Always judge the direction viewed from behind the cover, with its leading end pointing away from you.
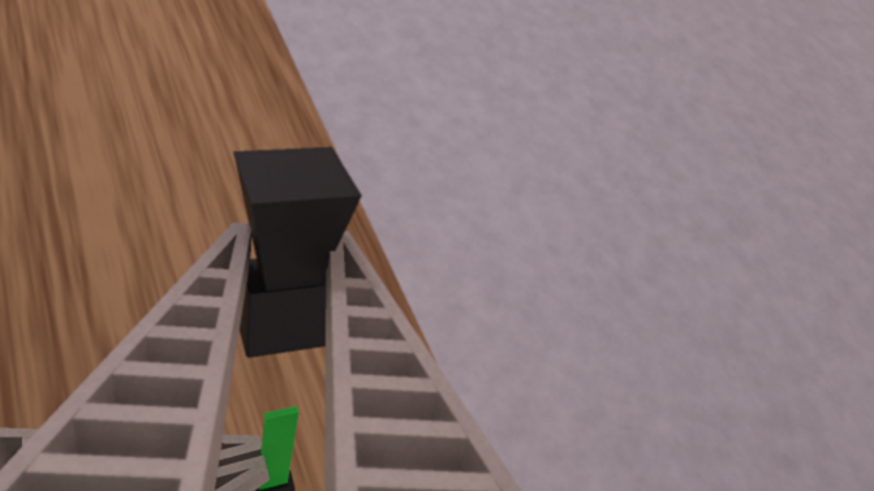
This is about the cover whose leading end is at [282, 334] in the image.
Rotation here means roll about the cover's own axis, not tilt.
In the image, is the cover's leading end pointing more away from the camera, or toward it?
away
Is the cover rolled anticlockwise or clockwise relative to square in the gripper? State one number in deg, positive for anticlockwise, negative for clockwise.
+16
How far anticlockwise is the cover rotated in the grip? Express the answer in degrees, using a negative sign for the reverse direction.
+16
